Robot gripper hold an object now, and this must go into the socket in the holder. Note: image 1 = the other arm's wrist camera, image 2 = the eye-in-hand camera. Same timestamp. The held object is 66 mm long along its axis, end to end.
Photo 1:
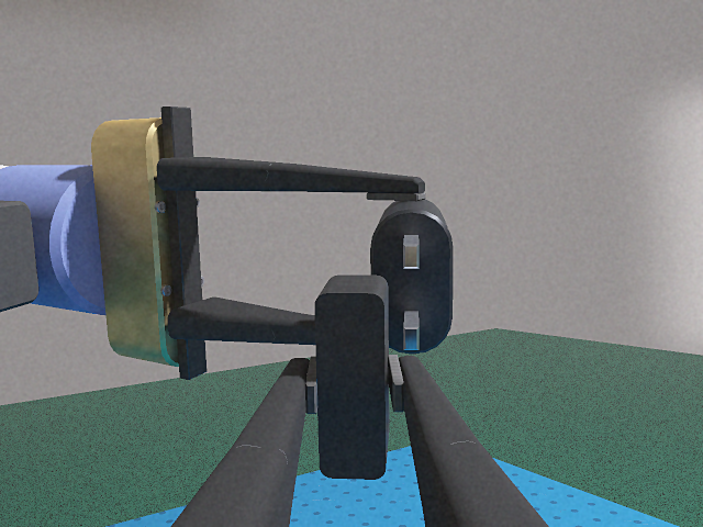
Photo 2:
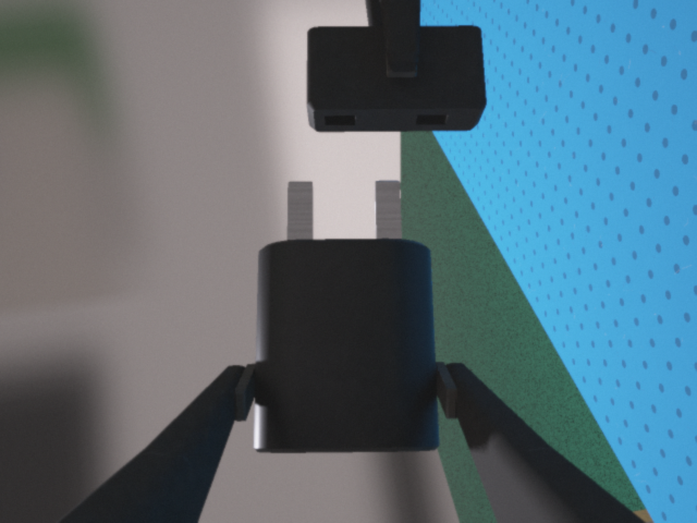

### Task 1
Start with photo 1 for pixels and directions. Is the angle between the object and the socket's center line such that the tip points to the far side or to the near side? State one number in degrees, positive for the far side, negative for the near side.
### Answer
0
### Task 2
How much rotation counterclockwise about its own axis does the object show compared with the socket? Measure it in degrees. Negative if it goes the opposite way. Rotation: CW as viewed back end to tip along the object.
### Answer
0
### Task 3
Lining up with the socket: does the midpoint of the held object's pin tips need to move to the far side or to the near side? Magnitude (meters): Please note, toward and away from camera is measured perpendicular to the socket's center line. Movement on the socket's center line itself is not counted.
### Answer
0.0123 m to the far side
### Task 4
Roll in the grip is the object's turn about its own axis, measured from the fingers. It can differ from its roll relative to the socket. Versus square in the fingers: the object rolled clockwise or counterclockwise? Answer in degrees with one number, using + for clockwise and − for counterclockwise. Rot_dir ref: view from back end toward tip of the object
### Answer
0
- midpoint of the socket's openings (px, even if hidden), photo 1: [357, 348]
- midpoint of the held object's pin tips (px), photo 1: [411, 298]
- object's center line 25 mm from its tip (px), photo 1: [411, 278]
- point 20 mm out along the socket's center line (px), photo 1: [364, 326]
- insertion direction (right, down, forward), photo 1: [-0.10, 0.18, -0.98]
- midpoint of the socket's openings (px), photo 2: [385, 120]
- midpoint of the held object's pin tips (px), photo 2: [343, 183]
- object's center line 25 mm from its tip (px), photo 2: [344, 278]
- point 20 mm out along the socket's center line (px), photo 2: [388, 198]
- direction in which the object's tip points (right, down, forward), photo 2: [-0.01, -0.97, 0.25]
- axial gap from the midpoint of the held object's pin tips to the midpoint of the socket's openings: 0.0108 m
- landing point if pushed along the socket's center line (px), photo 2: [343, 144]
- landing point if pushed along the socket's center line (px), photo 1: [411, 308]
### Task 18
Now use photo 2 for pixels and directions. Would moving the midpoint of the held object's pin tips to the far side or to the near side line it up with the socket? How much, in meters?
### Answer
0.0128 m to the near side
